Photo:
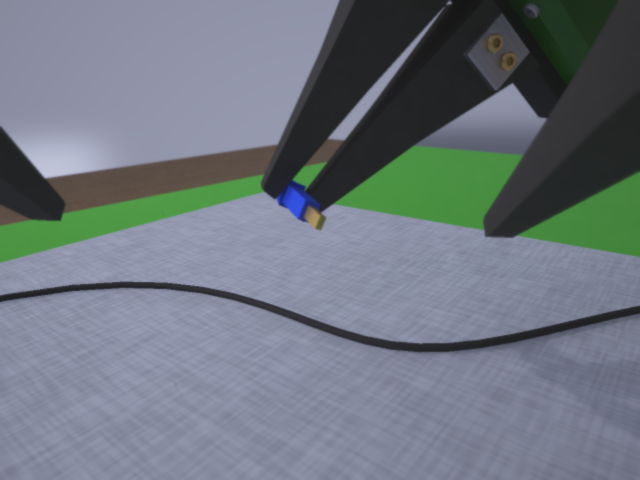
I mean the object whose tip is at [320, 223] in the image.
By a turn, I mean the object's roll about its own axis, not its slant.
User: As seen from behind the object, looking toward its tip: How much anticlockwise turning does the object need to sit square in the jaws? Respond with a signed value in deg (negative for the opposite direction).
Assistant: 18

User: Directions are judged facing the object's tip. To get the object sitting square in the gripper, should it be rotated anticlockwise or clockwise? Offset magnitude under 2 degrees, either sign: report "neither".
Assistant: Clockwise

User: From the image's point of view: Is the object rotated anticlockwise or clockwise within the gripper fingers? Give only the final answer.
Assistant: Anticlockwise
